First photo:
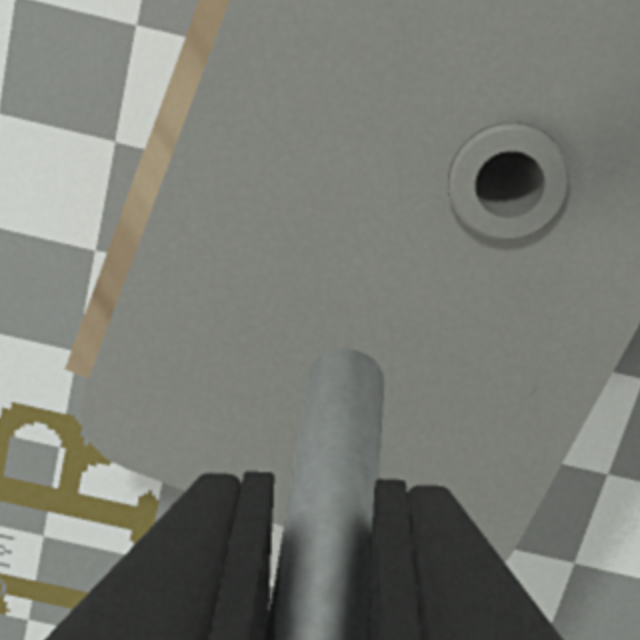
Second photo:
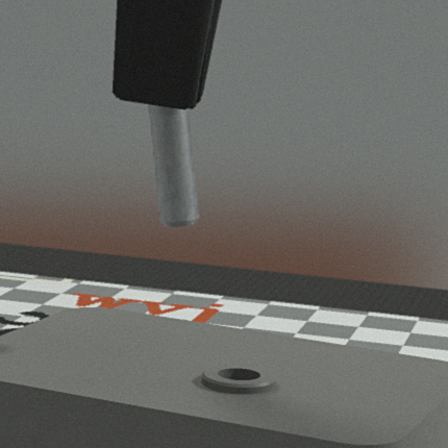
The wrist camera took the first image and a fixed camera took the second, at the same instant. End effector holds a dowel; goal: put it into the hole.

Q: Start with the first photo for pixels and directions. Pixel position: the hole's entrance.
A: (509, 184)
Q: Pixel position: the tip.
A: (346, 375)
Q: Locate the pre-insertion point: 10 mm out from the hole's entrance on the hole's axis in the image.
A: (522, 214)
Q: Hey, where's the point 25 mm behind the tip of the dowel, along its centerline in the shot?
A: (323, 578)
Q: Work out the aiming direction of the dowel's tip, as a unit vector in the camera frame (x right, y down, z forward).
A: [0.08, -0.49, 0.87]
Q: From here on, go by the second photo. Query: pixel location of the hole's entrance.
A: (239, 374)
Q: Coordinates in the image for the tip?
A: (180, 224)
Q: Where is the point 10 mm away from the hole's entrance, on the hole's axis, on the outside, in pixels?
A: (242, 313)
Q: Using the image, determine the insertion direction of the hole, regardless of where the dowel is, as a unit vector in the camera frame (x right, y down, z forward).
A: [-0.06, 0.98, 0.16]
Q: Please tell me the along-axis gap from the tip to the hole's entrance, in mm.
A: 21 mm
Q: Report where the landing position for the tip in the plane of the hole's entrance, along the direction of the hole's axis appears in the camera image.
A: (174, 344)
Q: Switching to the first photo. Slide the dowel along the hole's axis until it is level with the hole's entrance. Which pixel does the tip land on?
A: (349, 288)
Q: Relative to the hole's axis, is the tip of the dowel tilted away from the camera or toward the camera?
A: Toward
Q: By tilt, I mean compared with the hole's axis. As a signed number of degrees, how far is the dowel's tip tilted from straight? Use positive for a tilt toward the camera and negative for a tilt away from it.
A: +7.9°
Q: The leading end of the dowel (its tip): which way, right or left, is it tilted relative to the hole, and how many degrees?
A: Right, 4.6°
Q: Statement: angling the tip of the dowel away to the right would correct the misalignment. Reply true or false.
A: false
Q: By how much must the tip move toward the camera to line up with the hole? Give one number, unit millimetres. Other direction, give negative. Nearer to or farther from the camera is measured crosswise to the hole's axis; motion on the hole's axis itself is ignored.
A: 8
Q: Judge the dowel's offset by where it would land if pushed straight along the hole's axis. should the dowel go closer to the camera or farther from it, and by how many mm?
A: closer to the camera, 8 mm
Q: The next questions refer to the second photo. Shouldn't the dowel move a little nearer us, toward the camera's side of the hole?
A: Yes
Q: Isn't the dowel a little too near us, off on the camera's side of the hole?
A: No
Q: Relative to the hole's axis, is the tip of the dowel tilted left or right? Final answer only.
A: Right
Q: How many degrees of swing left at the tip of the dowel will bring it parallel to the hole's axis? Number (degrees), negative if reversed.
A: 8.5
